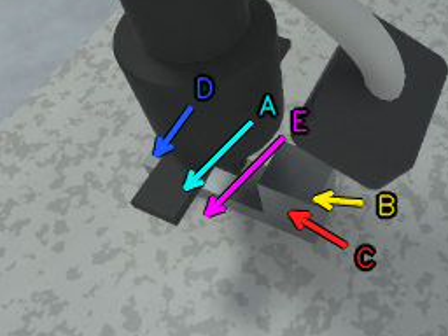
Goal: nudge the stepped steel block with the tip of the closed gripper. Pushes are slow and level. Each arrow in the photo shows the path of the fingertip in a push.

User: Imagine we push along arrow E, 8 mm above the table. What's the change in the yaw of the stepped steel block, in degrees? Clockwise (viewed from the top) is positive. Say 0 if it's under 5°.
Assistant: -48
